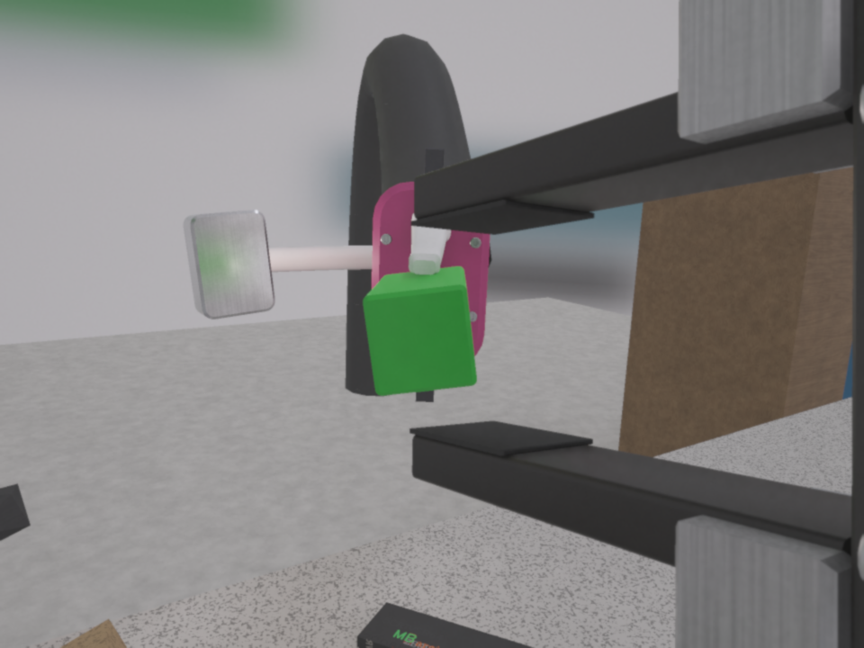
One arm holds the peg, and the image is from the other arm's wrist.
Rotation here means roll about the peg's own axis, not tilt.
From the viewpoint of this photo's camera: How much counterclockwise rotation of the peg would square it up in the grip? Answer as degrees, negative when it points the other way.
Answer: -9.3

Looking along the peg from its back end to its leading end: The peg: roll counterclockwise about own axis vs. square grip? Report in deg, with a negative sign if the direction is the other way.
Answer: -9.3

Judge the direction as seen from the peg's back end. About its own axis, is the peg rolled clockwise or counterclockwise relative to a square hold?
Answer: Clockwise
